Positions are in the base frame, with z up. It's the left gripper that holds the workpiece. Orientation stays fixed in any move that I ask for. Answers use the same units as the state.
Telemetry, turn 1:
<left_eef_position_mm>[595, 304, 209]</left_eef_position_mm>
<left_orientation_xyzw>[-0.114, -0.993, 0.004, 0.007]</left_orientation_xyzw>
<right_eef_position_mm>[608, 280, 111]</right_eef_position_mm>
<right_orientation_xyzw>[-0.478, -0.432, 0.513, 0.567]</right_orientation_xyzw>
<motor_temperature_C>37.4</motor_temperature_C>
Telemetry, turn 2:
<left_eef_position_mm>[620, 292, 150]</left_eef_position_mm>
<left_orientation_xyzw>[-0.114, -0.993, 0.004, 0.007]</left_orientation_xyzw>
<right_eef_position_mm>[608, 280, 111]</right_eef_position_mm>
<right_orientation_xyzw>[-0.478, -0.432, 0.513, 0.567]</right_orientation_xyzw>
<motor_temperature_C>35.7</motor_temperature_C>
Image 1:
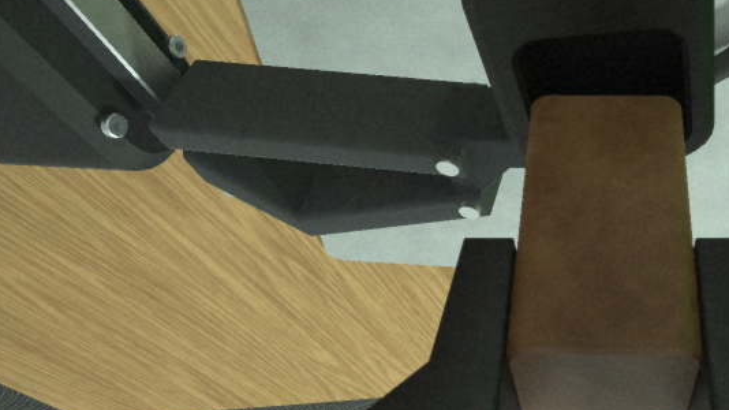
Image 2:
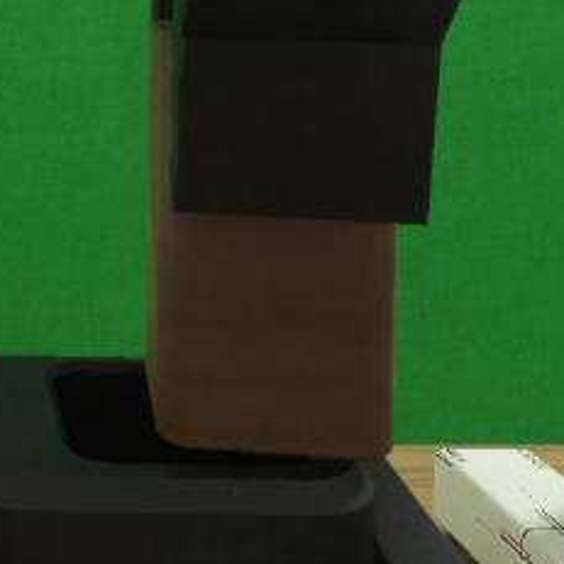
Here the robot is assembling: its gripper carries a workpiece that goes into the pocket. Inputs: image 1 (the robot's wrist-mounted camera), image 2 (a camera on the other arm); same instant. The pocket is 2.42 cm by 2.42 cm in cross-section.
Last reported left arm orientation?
[-0.114, -0.993, 0.004, 0.007]
